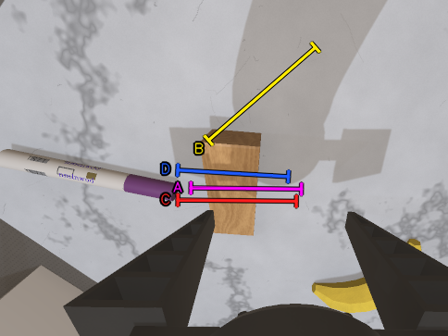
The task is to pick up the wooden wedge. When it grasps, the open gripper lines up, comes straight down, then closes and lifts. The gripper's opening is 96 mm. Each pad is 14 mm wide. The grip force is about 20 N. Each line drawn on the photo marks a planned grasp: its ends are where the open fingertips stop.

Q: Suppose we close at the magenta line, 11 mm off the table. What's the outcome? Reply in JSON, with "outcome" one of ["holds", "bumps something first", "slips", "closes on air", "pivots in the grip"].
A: {"outcome": "holds"}
